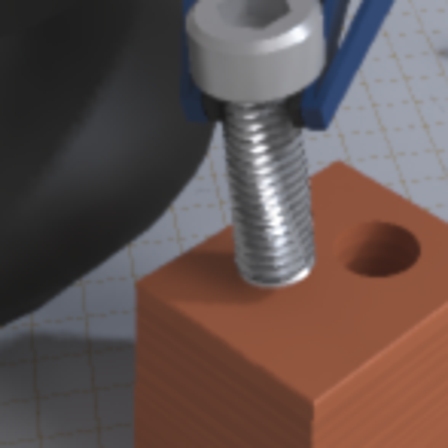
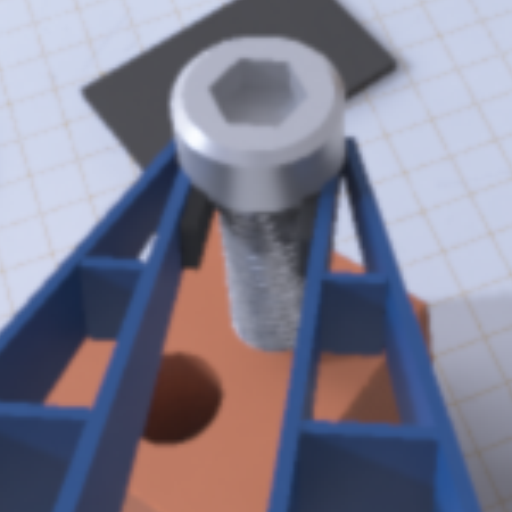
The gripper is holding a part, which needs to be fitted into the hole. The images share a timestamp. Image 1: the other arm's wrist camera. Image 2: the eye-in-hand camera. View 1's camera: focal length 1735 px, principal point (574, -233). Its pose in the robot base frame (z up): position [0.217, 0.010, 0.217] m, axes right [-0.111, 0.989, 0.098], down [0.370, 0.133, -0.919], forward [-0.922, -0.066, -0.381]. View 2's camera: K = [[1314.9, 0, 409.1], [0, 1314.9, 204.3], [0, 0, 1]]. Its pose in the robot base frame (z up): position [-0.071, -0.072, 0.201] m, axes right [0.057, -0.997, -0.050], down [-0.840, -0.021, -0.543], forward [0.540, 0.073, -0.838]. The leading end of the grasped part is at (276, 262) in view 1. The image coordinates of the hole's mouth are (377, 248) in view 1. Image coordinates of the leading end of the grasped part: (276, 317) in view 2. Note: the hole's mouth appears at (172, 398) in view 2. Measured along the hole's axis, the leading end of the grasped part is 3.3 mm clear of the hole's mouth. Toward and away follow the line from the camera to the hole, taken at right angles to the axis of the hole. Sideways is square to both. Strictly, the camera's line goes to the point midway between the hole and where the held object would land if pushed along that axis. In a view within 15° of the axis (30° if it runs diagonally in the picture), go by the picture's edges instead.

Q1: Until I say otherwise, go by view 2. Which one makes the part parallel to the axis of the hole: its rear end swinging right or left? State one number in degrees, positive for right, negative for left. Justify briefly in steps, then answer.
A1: Bottom at (276, 317)
30 mm back along its center line: (265, 180)
If it were straight, that would be at (241, 194)
The difference has a component of 27.6 px right
At about 8.69 px/mm, that's 27.6 / 8.69 = 3.2 mm
Its rear end leans asin(3.2 / 30) = 6° that way, so its bottom points left
Final answer: -6

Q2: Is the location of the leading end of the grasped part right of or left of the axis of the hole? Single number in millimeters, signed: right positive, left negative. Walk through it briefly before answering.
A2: Bottom at (276, 317), hole at (172, 398)
Gap along the axis ≈ 3.3 mm
Pushed straight in, it lands at (279, 328)
Its miss has a component of 125.2 px right
Scale that way ≈ 7.55 px/mm
Offset = 125.2 / 7.55 = 16.6 mm
Final answer: +16.6

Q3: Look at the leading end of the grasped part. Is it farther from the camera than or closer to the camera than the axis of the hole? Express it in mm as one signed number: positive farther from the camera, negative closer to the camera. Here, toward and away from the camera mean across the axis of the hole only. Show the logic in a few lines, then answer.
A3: View 2: bottom at (276, 317), hole at (172, 398)
View 1: bottom at (276, 262), hole at (377, 248)
Let g be the gap along the axis, d the offset away from view 2's camera, and s the offset to the right in view 2
s ≈ 16.6 mm
In view 2 it looks 3.5 mm out along the axis: 0.46 g + 0.88 d - 0.09 s = 3.5
In view 1 it looks -2.6 mm out along the axis: 0.78 g - 0.6 d - 0.17 s = -2.6
Solving: g = 3.3 mm, d = 3.9 mm
Final answer: +3.9

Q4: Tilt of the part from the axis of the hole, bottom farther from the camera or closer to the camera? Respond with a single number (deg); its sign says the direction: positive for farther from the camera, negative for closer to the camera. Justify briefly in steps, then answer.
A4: Bottom at (276, 317)
30 mm back along its center line: (265, 180)
If it were straight, that would be at (241, 194)
The difference has a component of 5.7 px farther from the camera
At about 7.13 px/mm, that's 5.7 / 7.13 = 0.8 mm
Its rear end leans asin(0.8 / 30) = 2° that way, so its bottom points closer to the camera
Final answer: -2
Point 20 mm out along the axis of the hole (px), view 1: (384, 141)
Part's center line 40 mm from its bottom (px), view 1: (256, 40)
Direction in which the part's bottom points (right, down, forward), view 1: [-0.01, 0.90, 0.44]
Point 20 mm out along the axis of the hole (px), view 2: (138, 328)
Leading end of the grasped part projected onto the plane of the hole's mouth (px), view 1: (275, 280)
